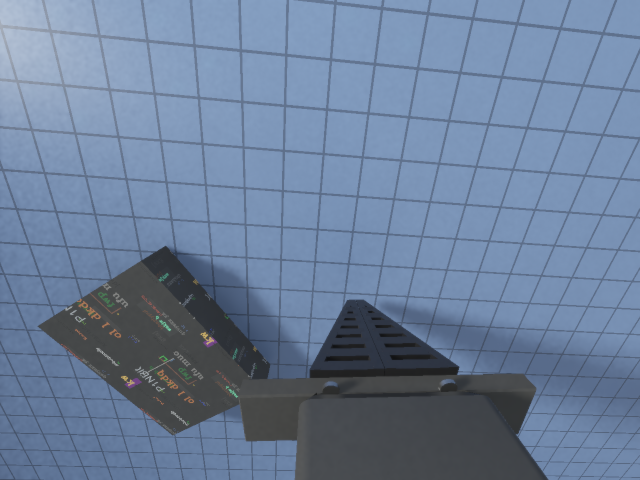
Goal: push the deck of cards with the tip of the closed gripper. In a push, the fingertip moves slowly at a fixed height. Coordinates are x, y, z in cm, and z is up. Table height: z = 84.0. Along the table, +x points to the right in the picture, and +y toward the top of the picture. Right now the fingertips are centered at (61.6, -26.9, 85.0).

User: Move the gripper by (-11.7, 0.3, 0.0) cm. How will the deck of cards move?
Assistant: It slides, and turns counterclockwise by about 35° (seen from above).
